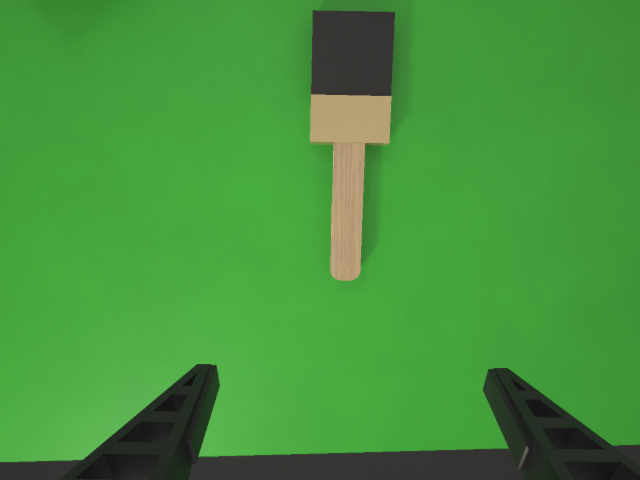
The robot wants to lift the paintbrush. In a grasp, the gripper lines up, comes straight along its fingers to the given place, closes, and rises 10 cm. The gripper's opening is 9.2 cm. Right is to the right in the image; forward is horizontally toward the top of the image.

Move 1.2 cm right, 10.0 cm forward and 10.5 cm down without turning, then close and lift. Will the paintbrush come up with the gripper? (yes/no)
yes
